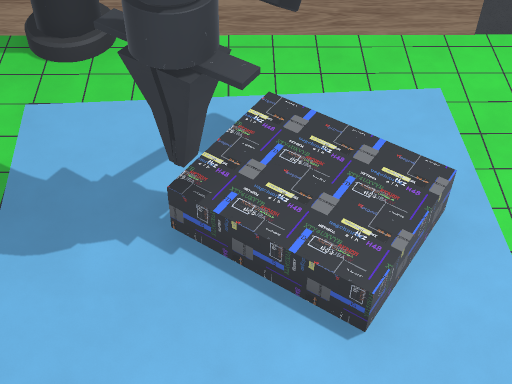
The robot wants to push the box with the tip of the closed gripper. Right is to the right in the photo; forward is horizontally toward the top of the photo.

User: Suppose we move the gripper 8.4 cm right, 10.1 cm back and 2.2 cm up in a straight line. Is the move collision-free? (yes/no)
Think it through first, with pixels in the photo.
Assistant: Path of the gripper's tip: [183, 158] to [302, 244]
Height above the table: 4.5 cm to 6.8 cm
Nothing is in the way.
Answer: yes
